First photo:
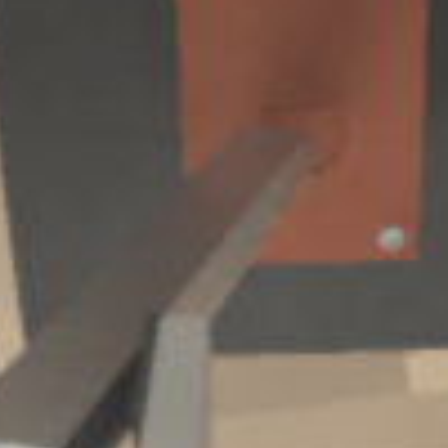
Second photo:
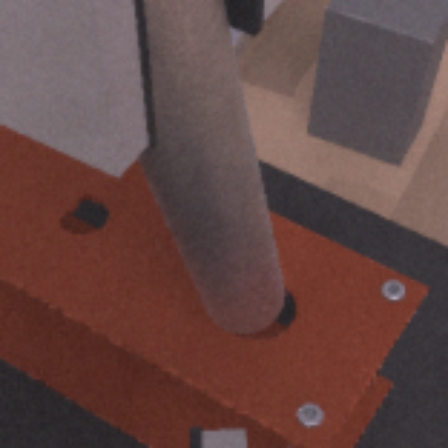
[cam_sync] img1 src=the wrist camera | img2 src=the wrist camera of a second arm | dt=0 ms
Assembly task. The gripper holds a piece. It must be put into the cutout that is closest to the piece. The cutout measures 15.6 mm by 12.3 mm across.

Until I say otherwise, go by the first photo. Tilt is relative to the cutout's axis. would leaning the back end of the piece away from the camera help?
yes
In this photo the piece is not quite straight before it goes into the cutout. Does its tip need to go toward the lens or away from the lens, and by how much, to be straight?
Toward the lens, 2°
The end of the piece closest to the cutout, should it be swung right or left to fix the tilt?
It should be swung left.
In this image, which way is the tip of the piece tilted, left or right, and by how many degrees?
Right, 17 degrees
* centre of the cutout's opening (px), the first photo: [302, 133]
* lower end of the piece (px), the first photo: [275, 150]
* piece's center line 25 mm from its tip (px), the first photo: [230, 205]
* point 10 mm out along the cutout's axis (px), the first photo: [305, 153]
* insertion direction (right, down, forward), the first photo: [0.02, -0.42, 0.91]
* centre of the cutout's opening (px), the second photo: [256, 304]
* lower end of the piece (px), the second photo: [244, 295]
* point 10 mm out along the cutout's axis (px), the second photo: [259, 273]
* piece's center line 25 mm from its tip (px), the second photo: [225, 240]
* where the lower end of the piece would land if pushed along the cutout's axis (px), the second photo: [241, 322]
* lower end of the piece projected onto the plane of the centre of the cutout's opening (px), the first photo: [273, 133]
